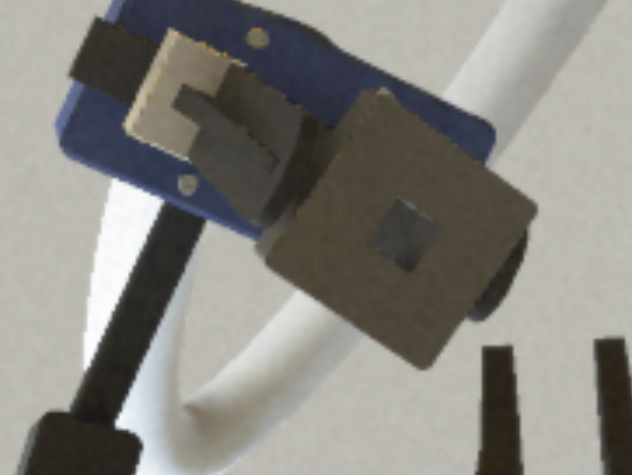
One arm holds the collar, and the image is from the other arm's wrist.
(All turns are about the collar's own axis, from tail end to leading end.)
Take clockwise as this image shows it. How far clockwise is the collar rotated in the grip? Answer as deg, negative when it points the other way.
10
